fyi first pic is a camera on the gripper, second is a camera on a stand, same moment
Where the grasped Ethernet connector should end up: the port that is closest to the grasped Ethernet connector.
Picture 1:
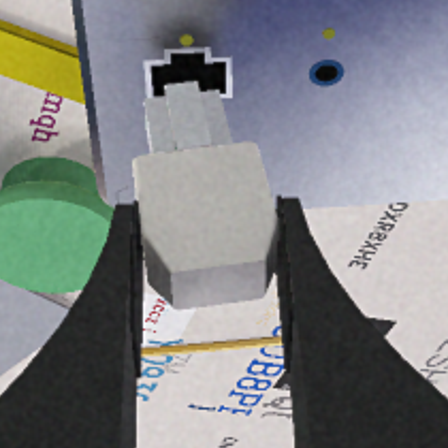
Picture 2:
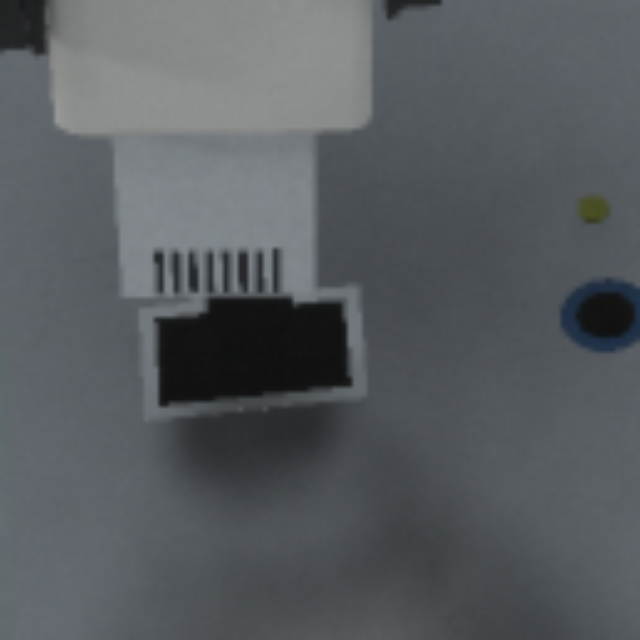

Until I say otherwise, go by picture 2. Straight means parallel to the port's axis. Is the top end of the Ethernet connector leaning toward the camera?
No
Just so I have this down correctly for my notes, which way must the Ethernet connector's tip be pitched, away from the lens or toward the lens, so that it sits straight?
Away
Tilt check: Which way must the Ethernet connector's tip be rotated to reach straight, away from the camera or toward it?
The tip must be rotated 3° away from the camera.
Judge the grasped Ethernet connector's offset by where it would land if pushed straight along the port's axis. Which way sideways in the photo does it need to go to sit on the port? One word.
right
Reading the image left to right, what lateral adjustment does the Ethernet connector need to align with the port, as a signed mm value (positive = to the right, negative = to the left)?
+1 mm
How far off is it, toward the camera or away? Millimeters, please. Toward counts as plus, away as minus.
-1 mm
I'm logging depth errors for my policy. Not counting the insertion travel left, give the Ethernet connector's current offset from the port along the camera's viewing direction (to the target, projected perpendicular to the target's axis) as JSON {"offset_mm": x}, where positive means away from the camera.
{"offset_mm": 1}
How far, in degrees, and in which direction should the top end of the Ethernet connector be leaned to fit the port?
7° to the left
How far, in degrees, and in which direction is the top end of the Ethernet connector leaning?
7° to the right
